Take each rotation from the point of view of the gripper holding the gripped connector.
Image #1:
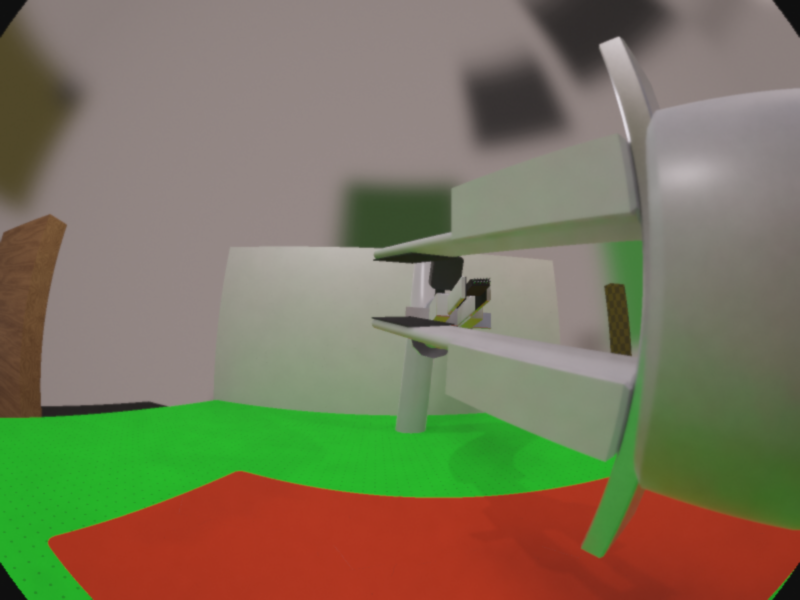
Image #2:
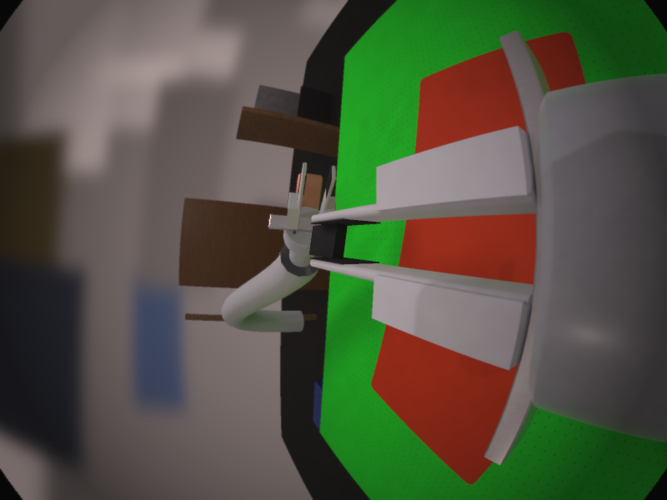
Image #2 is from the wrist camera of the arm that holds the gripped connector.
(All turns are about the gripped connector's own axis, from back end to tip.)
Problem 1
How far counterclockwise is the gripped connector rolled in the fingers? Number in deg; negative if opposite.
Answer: -6.8
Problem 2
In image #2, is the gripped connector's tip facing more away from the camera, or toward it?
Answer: away
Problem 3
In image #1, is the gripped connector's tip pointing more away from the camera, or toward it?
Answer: toward
